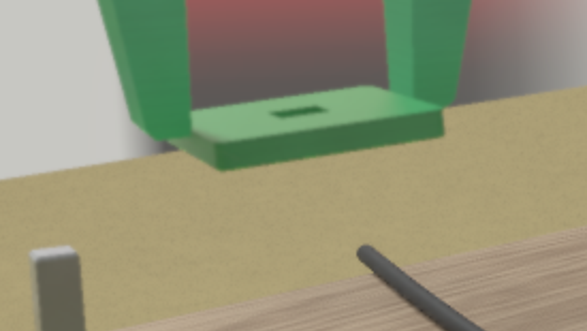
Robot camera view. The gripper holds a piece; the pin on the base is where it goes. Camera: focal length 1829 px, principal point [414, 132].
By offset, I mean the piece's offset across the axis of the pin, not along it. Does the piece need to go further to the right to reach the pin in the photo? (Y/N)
N
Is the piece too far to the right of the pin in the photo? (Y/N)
Y
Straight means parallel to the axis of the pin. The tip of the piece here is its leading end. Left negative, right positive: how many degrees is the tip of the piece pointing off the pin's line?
2°
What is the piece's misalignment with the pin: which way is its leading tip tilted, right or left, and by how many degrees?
Right, 2 degrees
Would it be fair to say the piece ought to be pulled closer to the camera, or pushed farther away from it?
pulled
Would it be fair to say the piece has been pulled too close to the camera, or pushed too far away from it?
pushed
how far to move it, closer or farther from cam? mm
closer, 9 mm
